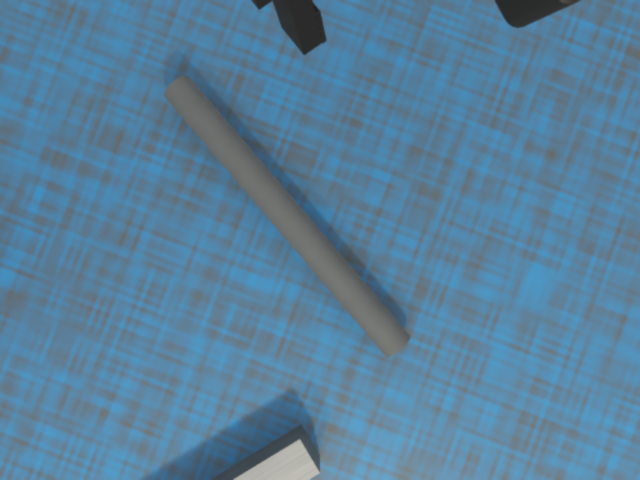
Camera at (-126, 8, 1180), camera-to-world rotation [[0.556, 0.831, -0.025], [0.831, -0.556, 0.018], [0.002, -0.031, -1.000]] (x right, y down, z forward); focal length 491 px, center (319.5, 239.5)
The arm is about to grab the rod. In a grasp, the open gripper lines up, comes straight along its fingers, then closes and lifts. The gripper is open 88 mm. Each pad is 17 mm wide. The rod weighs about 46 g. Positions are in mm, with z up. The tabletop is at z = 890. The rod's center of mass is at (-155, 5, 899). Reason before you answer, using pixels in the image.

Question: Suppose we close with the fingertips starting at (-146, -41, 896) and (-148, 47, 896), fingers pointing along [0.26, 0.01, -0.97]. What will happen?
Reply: Open fingertips: (230, 272) and (354, 185)
Their height above the table: 6 mm
Way in: clear.
The fingers overlap it by 15 mm from their tips.
Width at the pads: 19 mm
Once gripped, the pads press on it head-on.
Weight: about 46 g
Center of mass: (286, 215)
The pads can hold that.
Answer: It's held firmly, and lifts cleanly.
